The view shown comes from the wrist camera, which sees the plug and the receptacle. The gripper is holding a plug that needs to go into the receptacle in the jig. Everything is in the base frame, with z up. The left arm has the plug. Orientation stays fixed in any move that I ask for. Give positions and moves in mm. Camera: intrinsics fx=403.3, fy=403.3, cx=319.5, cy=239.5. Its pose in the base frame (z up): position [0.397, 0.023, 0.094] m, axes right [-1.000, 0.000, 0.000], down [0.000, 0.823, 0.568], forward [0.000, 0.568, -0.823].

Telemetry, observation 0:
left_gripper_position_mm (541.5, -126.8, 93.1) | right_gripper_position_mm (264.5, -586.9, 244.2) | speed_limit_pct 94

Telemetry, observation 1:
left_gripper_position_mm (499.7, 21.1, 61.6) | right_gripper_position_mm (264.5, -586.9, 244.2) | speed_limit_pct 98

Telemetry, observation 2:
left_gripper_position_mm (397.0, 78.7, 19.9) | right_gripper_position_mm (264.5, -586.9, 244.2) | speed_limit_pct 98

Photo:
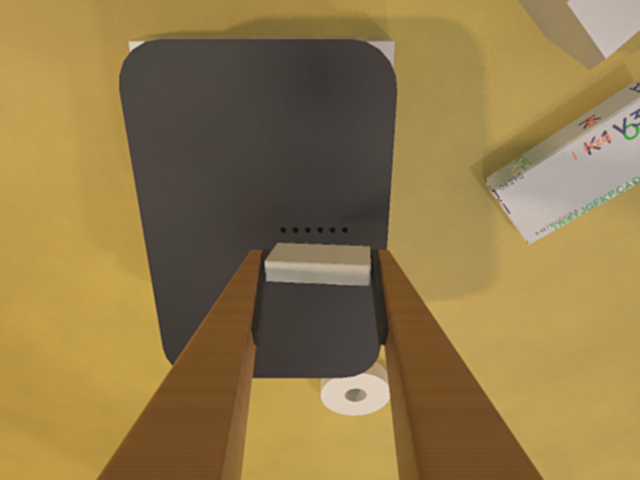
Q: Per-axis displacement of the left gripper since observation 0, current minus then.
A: (-144.5, 205.5, -73.2)

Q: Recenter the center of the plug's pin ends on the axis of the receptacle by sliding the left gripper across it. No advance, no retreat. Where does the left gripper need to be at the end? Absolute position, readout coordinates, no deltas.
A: (400.2, 79.0, 20.0)

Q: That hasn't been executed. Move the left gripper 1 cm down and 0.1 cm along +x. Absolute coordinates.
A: (398.0, 78.7, 9.9)
